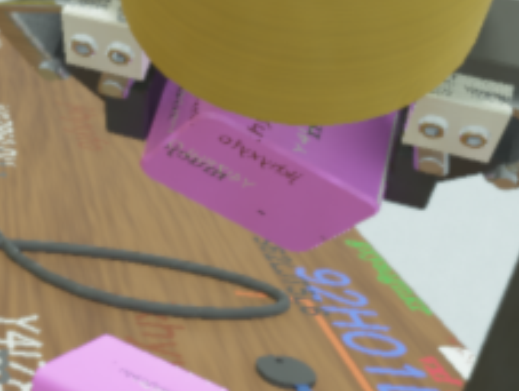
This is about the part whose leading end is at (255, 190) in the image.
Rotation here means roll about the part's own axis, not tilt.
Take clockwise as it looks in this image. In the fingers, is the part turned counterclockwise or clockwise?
clockwise

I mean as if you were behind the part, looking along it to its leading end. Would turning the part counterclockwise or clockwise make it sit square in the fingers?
clockwise
